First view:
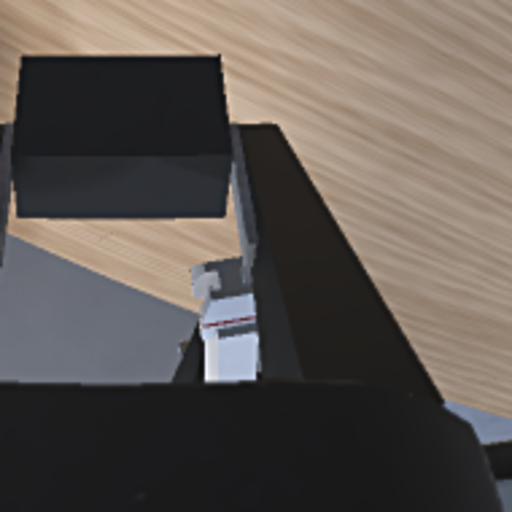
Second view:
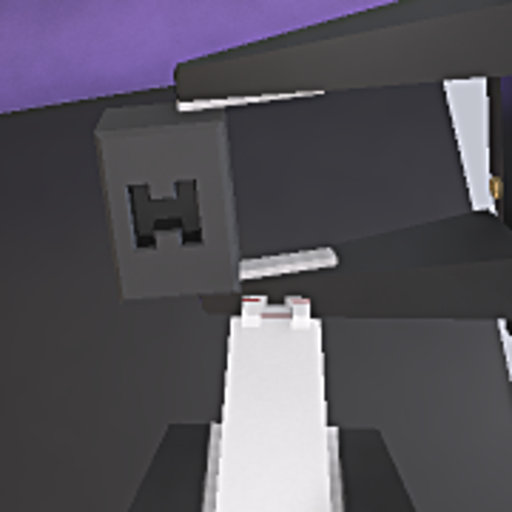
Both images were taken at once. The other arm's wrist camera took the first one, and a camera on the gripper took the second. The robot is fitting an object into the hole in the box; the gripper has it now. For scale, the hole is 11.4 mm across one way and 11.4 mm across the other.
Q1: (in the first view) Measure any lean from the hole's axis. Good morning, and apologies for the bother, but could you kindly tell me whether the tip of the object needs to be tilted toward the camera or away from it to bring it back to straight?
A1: Away
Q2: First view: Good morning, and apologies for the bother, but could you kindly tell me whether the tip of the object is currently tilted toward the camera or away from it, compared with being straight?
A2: Toward
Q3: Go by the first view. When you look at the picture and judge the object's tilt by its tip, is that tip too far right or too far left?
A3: The tip is too far left.
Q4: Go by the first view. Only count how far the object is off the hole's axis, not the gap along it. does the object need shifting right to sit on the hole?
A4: no
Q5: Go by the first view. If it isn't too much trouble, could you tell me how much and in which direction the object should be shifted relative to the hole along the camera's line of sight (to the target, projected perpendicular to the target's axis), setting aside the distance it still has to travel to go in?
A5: 15.9 mm away from the camera
